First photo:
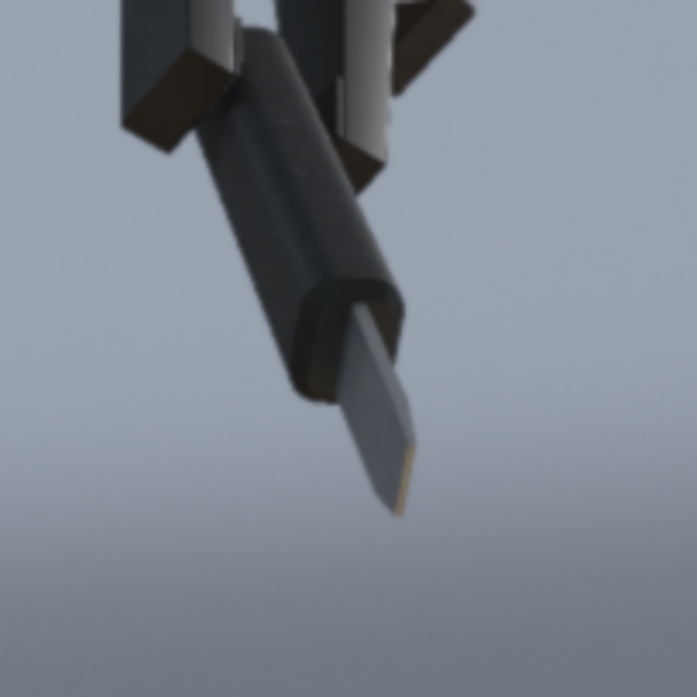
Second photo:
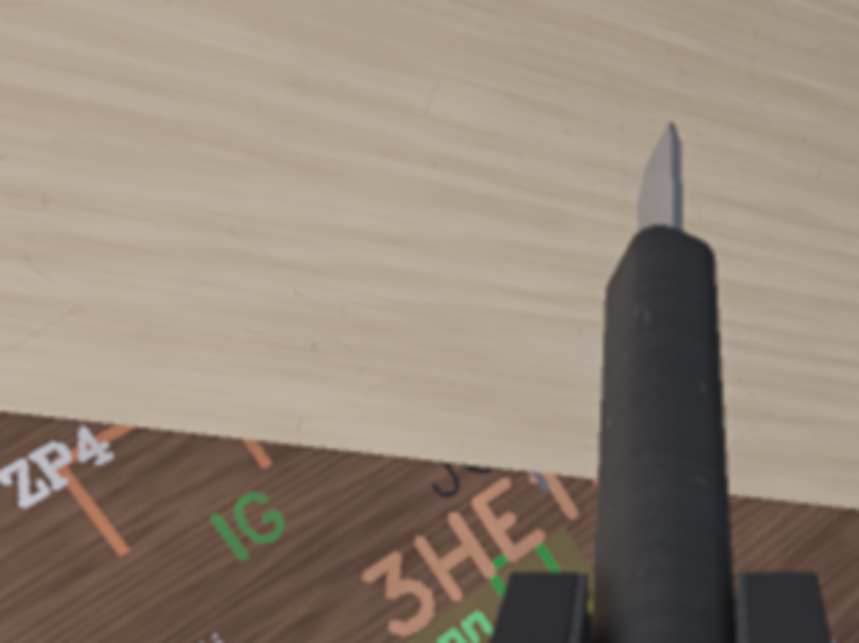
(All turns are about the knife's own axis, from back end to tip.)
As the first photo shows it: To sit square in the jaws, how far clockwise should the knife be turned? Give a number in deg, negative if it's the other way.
27
